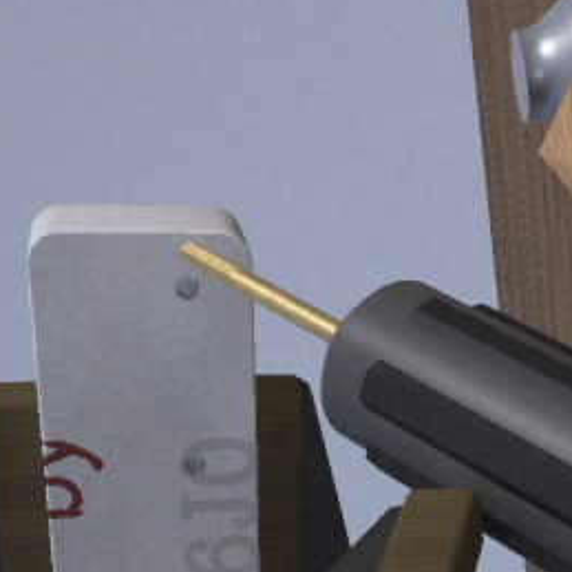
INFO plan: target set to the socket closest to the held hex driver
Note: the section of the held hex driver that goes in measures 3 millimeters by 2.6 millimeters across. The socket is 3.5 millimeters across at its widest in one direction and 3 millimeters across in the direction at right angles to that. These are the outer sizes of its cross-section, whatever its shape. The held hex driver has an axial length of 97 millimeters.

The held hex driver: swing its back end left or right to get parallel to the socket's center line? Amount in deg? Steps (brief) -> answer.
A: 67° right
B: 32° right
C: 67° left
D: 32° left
Tip at (188, 251)
50 mm back along its center line: (465, 404)
If it were straight, that would be at (219, 374)
The difference has a component of 252.0 px right
At about 9.57 px/mm, that's 252.0 / 9.57 = 26.3 mm
Its back end leans asin(26.3 / 50) = 32° that way, so its tip points left
Answer: D

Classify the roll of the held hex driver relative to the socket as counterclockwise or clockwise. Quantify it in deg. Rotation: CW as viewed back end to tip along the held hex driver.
5° counterclockwise

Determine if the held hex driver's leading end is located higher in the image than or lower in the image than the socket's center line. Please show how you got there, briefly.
Tip at (188, 251), socket at (187, 288)
Gap along the axis ≈ 5.2 mm
Pushed straight in, it lands at (186, 242)
Its miss has a component of 46.7 px up in the image
Scale that way ≈ 7.29 px/mm
Offset = 46.7 / 7.29 = 6.4 mm
Answer: higher

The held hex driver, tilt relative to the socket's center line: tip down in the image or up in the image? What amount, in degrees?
12° up

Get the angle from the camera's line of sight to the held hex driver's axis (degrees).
42
